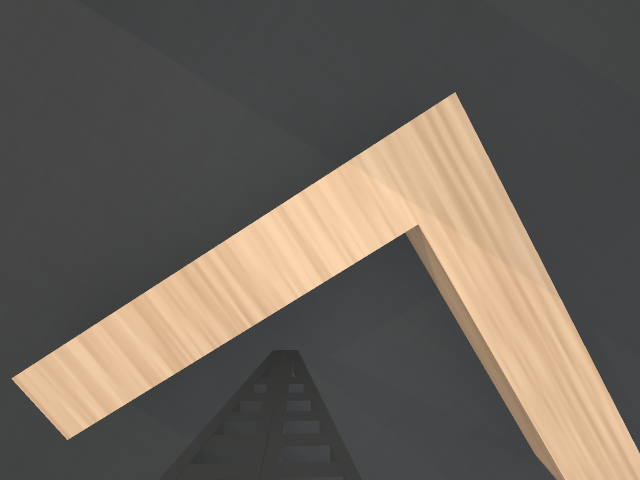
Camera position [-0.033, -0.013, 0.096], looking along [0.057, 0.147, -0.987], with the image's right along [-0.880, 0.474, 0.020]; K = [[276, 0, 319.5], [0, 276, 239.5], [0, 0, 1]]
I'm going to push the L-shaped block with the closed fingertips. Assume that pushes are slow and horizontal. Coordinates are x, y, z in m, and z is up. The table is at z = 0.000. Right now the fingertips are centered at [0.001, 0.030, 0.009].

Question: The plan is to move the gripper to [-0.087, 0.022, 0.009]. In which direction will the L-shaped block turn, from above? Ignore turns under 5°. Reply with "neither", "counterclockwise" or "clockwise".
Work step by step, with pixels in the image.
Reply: The push goes from [285, 355] to [514, 213].
In the image, it goes mostly right.
The center of mass is at [372, 303].
The push's line passes through the center of mass.
Pushing right, through the center of mass, slides it with almost no turn.
Answer: neither

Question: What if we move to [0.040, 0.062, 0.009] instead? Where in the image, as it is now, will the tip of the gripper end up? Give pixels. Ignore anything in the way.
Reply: [236, 474]

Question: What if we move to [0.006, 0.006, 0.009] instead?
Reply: [237, 304]
